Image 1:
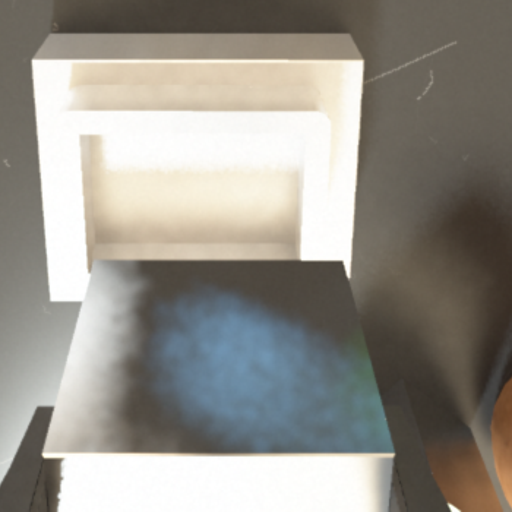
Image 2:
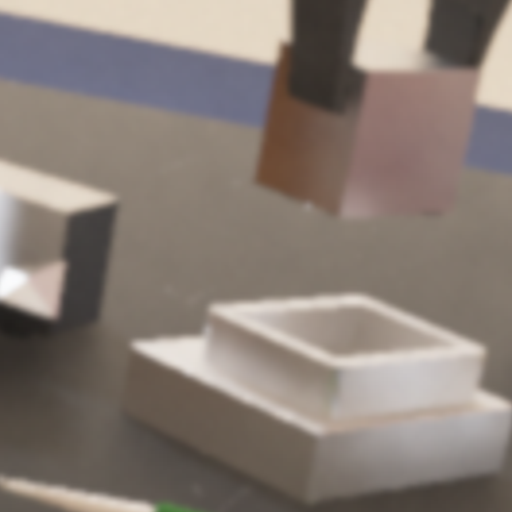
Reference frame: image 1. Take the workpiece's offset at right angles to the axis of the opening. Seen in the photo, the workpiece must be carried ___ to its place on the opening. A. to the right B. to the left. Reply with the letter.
B

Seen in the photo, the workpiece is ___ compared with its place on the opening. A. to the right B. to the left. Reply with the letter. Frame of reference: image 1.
A

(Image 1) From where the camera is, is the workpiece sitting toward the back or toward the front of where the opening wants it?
back
